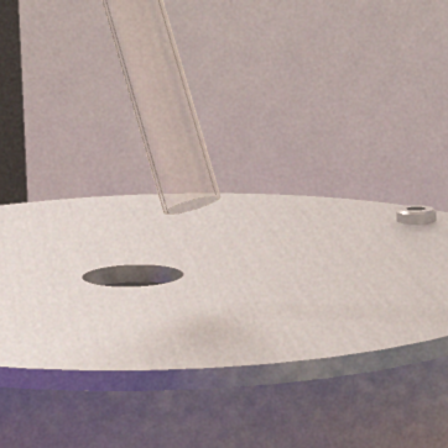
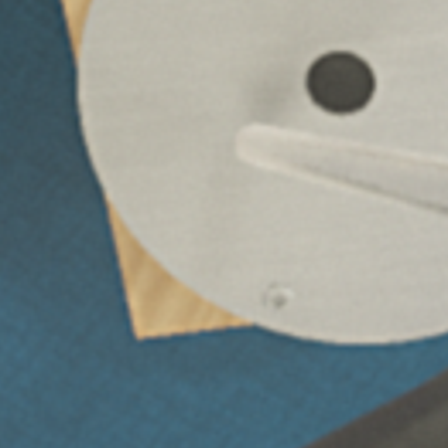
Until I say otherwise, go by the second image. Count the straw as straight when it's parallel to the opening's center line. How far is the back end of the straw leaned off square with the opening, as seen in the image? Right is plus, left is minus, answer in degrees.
16°

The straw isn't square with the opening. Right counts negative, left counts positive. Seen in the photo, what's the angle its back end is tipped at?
-16°

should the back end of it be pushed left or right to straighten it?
left

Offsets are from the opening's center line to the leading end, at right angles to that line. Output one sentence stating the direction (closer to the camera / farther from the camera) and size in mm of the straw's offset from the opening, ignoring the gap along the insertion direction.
The straw is 12 mm farther from the camera.

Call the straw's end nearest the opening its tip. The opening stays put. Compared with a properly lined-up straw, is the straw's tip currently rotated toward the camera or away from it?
The tip is rotated 21° away from the camera.

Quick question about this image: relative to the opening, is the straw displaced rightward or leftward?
It's displaced leftward.

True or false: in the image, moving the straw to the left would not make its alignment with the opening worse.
False

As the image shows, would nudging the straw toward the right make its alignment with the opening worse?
No
